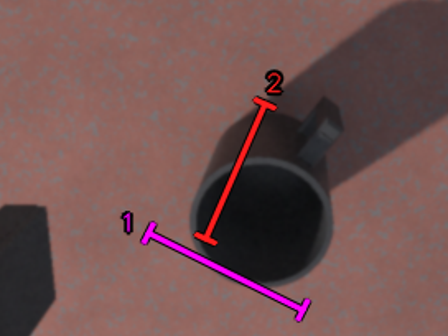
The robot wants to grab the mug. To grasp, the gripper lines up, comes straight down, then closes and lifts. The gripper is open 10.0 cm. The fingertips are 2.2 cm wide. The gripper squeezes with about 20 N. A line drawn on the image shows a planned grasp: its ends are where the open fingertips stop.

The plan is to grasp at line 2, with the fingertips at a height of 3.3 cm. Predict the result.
It's held firmly, and lifts cleanly.
